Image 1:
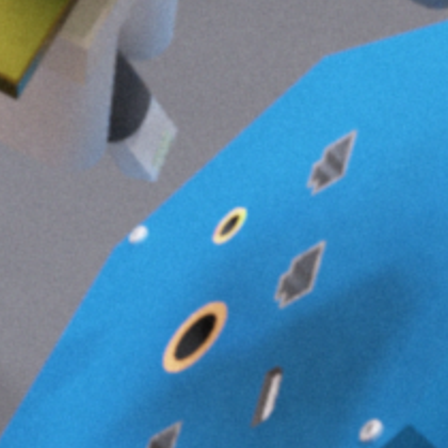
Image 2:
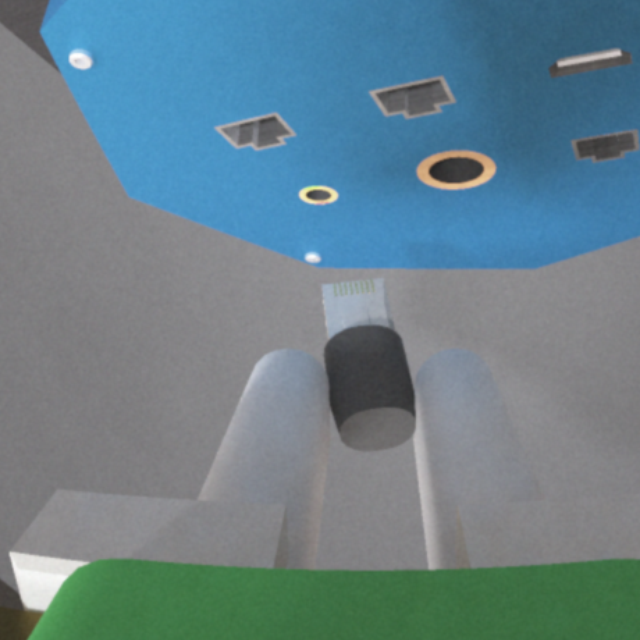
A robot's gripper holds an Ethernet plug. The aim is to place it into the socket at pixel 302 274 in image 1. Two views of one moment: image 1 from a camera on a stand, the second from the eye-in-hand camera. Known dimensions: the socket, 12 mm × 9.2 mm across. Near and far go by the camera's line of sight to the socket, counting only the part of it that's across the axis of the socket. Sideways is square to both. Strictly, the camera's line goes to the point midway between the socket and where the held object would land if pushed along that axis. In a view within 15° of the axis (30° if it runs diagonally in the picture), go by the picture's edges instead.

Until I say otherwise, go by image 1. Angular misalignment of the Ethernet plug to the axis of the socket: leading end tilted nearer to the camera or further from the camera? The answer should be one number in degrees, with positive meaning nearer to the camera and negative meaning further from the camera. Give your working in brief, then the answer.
If it were straight, the Ethernet plug would be seen about 70° from end-on
It's seen about 41° from end-on
Its back end leans 70 - 41 = 29° nearer to the camera, so its leading end points further from the camera
=> -29
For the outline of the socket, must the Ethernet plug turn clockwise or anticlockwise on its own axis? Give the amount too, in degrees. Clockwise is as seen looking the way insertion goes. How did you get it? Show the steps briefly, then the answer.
Across its leading end, its midline runs from [140, 179] to [163, 128]
Matched to the socket, that would run from [150, 179] to [153, 128]
So it's rolled about 21° clockwise
=> anticlockwise, 21°
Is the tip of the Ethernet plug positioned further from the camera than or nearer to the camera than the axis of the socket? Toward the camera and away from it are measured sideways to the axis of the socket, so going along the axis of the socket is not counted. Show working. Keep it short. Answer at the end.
Image 1: leading end at [152, 154], socket at [302, 274]
Image 2: leading end at [353, 293], socket at [413, 96]
Let g be the gap along the axis, d the offset away from image 1's camera, and s the offset downward in image 1
s ≈ 1.9 mm
In image 1 it looks 36.9 mm out along the axis: 0.92 g + 0.4 d = 36.9
In image 2 it looks -12.4 mm across the axis (right is positive): -0.55 d + 0.84 s = -12.4
Solving: g = 29.0 mm, d = 25.4 mm
=> further
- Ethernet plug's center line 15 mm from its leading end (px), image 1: [120, 112]
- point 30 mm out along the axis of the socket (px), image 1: [191, 175]
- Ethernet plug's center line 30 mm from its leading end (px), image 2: [375, 414]
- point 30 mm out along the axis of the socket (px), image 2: [417, 250]
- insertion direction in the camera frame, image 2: [0.00, -0.91, 0.42]
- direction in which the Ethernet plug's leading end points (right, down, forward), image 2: [-0.13, -0.58, 0.80]
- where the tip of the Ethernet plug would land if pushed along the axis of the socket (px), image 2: [354, 160]
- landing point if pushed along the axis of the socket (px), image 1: [257, 247]
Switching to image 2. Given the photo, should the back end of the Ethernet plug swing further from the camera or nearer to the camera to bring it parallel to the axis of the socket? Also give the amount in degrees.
further, 29°
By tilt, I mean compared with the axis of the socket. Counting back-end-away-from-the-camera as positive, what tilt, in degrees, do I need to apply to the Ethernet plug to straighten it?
29 degrees
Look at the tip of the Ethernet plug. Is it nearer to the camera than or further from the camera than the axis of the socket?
further
